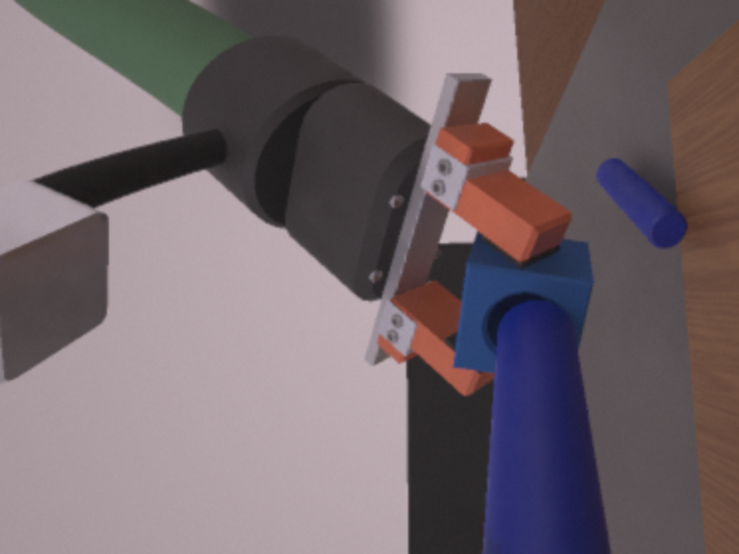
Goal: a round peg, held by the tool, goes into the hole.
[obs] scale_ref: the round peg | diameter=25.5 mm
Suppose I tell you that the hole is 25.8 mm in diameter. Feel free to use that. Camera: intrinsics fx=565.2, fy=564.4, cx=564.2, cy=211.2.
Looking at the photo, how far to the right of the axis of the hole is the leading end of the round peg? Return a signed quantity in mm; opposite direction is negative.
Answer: +4
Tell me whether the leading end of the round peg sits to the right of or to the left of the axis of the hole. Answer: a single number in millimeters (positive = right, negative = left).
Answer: +4
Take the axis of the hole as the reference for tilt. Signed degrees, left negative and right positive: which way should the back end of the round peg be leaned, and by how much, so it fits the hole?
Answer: -3°
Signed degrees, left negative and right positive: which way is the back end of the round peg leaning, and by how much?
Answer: +3°
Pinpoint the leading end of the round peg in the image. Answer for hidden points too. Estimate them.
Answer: [536, 331]
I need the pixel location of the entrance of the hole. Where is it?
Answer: [525, 329]
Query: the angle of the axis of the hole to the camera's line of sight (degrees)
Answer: 32
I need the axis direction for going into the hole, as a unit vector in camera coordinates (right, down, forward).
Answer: [-0.02, -0.35, 0.94]
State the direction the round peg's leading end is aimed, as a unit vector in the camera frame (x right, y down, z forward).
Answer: [-0.07, -0.35, 0.93]
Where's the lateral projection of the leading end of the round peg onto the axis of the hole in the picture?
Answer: [525, 330]
